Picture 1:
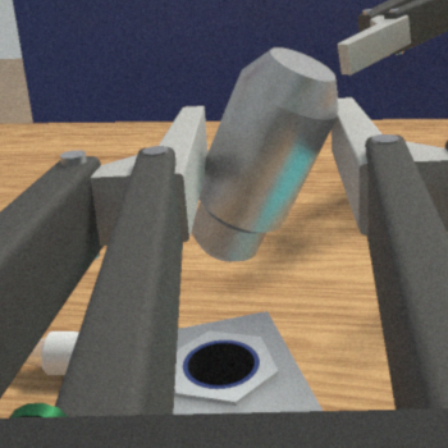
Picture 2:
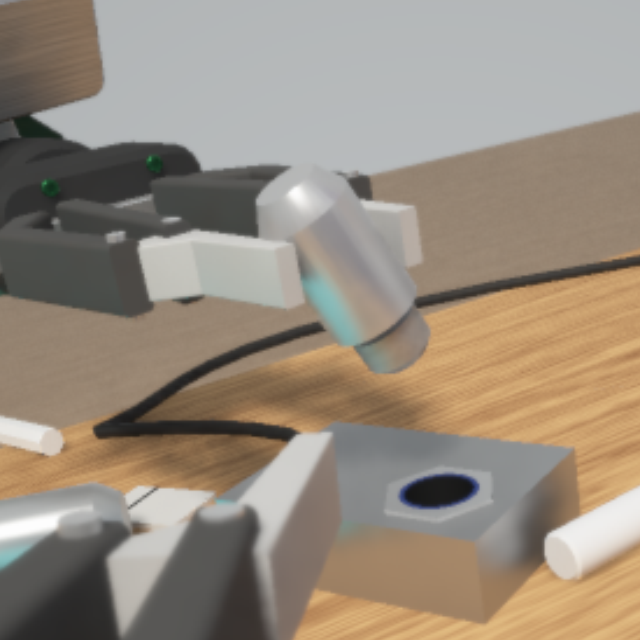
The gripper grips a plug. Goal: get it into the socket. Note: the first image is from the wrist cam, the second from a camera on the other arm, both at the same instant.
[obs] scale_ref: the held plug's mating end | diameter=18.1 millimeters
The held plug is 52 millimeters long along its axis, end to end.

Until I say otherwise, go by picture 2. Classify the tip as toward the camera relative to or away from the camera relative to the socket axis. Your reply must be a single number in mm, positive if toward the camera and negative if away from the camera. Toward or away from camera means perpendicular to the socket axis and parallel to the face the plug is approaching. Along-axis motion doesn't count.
-0.3
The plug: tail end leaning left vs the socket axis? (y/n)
Yes
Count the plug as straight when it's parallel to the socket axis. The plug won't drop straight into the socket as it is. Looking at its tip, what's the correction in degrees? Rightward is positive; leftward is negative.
-24°
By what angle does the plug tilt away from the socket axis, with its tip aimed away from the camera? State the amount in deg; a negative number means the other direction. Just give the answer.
11
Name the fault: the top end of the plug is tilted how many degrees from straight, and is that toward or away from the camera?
11 degrees toward the camera
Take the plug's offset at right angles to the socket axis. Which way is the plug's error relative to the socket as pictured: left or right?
Left
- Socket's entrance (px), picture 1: [221, 363]
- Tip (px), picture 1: [220, 245]
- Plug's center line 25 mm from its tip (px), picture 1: [257, 164]
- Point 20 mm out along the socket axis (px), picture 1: [215, 299]
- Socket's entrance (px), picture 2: [438, 490]
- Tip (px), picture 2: [404, 356]
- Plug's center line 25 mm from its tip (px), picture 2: [349, 277]
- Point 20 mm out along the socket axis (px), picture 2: [428, 419]
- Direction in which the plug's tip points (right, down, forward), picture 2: [0.50, 0.68, 0.53]
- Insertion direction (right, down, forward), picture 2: [0.13, 0.90, 0.42]
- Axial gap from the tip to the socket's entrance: 37.3 mm
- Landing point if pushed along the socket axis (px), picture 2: [424, 492]
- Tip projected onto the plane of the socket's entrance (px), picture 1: [230, 369]
